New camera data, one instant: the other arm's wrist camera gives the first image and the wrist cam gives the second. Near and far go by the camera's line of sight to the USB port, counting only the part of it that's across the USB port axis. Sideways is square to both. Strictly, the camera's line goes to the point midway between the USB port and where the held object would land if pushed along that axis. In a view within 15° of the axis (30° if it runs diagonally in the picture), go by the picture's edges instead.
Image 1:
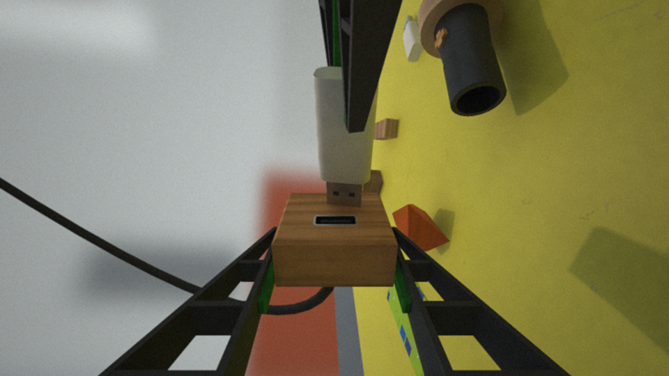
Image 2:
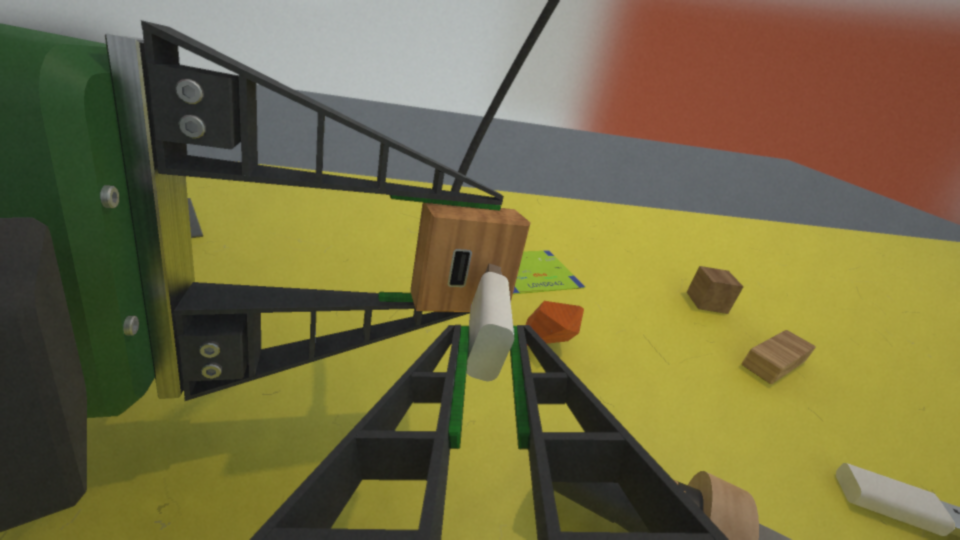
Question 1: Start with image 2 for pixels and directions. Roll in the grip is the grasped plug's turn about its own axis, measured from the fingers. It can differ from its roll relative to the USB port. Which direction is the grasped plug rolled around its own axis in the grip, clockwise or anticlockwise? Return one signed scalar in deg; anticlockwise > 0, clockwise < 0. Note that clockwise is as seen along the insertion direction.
-20
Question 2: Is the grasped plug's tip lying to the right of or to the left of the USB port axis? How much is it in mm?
right, 6.4 mm
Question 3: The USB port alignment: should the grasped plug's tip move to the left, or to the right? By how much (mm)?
left, 6.4 mm
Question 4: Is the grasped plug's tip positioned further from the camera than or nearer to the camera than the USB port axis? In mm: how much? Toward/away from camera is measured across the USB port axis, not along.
further, 9.4 mm
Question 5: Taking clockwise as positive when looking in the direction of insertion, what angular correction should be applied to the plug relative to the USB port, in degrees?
-8°
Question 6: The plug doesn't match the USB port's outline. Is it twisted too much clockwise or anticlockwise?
clockwise
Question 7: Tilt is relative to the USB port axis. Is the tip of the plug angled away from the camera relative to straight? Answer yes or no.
yes
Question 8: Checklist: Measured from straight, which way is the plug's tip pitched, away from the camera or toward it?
The tip is pitched 12° away from the camera.
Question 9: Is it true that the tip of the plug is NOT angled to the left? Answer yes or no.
yes
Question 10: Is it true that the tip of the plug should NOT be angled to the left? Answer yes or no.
no
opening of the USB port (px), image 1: (335, 220)
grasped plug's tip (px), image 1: (344, 201)
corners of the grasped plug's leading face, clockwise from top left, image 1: (328, 195), (361, 198), (361, 207), (326, 204)
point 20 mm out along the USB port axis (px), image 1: (335, 160)
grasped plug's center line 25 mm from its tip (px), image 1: (345, 140)
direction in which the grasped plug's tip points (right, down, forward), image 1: [0.01, 0.75, 0.66]
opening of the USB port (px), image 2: (459, 268)
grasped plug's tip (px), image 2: (489, 280)
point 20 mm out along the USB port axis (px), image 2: (476, 297)
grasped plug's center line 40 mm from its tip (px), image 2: (489, 343)
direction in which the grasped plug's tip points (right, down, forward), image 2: [0.02, -0.38, 0.92]
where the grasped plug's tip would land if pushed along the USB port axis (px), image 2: (487, 278)
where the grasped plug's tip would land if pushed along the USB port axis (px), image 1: (344, 204)
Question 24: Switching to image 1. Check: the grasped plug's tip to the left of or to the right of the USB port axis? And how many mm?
right, 2.9 mm
